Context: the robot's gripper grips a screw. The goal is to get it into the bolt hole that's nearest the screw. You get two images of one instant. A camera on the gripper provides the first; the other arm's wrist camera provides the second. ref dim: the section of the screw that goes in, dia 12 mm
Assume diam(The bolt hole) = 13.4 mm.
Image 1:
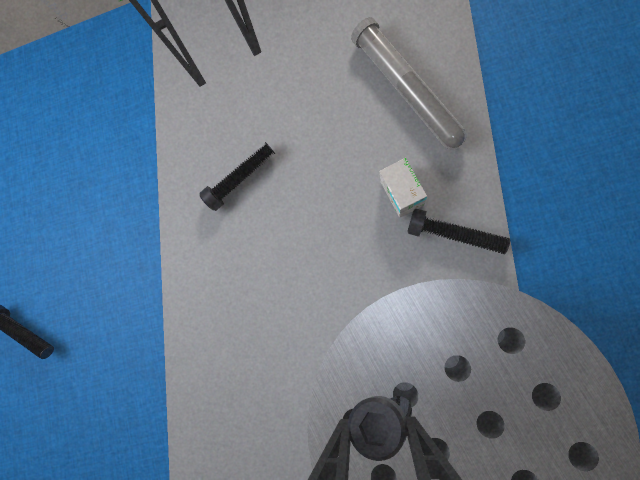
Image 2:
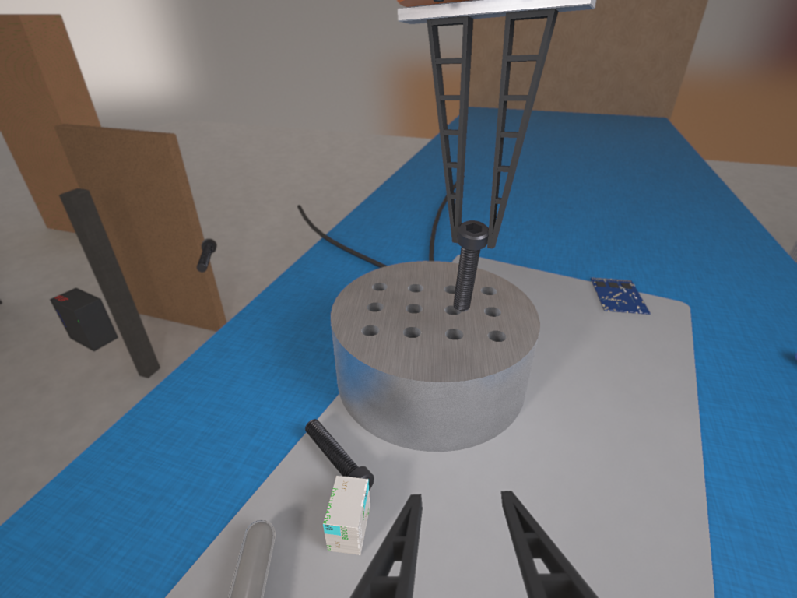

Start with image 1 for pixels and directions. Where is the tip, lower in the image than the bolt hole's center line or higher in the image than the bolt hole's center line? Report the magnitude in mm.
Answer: 0.2 mm lower
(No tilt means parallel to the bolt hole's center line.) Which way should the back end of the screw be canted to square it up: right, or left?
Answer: It should be canted right.
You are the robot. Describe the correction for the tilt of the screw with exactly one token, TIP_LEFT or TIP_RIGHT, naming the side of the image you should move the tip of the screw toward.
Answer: TIP_LEFT
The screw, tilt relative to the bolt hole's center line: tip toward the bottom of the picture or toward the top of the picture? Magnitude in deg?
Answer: 10° down
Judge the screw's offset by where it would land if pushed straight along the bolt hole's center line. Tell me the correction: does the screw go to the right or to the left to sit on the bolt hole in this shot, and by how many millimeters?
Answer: To the right, 3.4 millimeters
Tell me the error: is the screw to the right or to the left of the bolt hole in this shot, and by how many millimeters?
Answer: To the left, 3.4 millimeters
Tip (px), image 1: [399, 409]
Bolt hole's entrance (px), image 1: [405, 395]
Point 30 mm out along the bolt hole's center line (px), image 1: [407, 411]
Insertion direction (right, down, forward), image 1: [0.18, 0.13, 0.97]
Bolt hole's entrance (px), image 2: [454, 334]
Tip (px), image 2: [461, 306]
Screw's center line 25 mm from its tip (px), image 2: [465, 279]
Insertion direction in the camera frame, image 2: [0.00, 0.84, 0.55]
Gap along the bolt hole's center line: 25.8 mm
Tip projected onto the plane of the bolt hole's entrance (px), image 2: [458, 335]
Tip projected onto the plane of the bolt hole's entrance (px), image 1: [399, 395]
